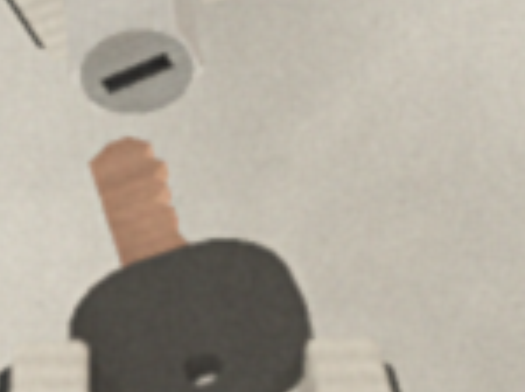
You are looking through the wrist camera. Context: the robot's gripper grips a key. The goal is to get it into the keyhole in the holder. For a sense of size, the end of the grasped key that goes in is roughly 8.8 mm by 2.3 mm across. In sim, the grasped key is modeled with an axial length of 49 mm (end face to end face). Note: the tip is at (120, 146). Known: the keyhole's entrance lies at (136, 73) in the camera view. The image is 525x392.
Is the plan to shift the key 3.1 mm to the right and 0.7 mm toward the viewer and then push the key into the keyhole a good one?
Not yet. Swing the key's rear end 8° to the left and 14° away from the viewer, pivoting on its tip. Twist it 14° anticlockwise, as seen from its rear end. Then make that move, and guide it straight in.
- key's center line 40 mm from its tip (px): (196, 354)
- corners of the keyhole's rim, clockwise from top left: (98, 80), (164, 51), (175, 66), (109, 94)
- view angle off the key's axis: 33°
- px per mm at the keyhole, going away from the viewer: 5.7
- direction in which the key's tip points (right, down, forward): [-0.18, -0.60, 0.78]
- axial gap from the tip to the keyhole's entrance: 12.0 mm
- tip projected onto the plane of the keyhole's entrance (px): (113, 80)
